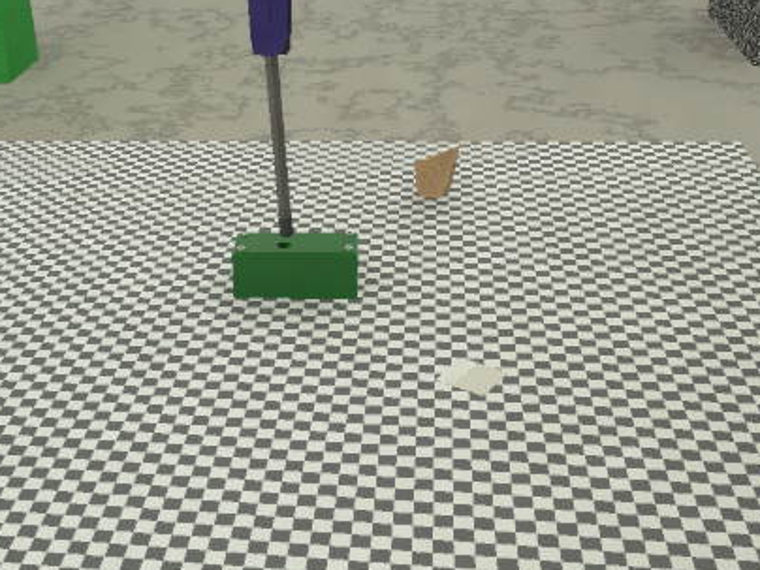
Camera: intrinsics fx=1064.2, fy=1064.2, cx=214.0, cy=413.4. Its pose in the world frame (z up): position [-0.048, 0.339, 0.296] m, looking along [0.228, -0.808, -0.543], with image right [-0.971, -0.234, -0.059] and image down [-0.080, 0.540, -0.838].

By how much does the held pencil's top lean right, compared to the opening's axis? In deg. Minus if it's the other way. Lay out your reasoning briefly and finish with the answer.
Lower end at [286, 235]
50 mm back along its center line: [279, 152]
If it were straight, that would be at [284, 154]
The difference has a component of 5.3 px left
At about 1.74 px/mm, that's 5.3 / 1.74 = 3.0 mm
Its top leans asin(3.0 / 50) = 3° that way, so its lower end points right
So: -3
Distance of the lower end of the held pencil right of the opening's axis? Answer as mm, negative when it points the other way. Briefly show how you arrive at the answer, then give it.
Lower end at [286, 235], opening at [284, 245]
Gap along the axis ≈ 5.8 mm
Pushed straight in, it lands at [287, 244]
Its miss has a component of 2.8 px right
Scale that way ≈ 1.66 px/mm
Offset = 2.8 / 1.66 = 1.7 mm
So: 1.7
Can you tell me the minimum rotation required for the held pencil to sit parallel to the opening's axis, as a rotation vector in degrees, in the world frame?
[-5, -4, 0]
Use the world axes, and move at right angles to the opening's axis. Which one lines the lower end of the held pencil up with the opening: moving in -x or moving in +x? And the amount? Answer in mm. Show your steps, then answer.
Move right ≈ -1.7 mm, along [-0.98, -0.19, 0.00]
Move away from the camera ≈ -1.1 mm, along [0.19, -0.98, 0.00]
x: -1.7 × -0.98 + -1.1 × 0.19 = 1.5 mm
So: 1.5 mm +x
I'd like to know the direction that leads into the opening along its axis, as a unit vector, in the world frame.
[0.00, 0.00, -1.00]
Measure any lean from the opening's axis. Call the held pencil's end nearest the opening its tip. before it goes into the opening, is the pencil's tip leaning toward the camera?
yes
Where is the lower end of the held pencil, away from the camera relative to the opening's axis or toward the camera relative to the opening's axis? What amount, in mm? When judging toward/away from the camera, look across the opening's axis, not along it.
Can't tell exactly from this view: somewhere between 3.0 mm toward and 9.0 mm away. A closer look or another angle would help.
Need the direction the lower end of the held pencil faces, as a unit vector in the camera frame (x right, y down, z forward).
[0.11, 0.88, 0.46]
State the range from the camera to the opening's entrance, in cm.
65.1 cm
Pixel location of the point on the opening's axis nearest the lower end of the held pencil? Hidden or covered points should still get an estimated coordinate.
[284, 236]
